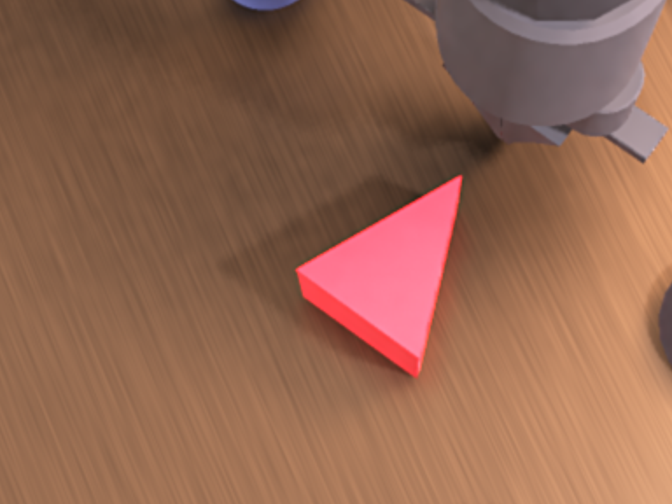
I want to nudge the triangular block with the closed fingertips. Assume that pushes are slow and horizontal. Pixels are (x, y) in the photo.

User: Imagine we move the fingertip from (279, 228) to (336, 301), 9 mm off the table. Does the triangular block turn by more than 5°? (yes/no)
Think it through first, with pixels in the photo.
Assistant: In the photo, it goes mostly down.
The center of mass is at (392, 281). Projected to the push's height, it's at (392, 288).
The push's line passes left of the center of mass.
Pushing down, left of the center of mass, turns it counterclockwise.
Answer: yes
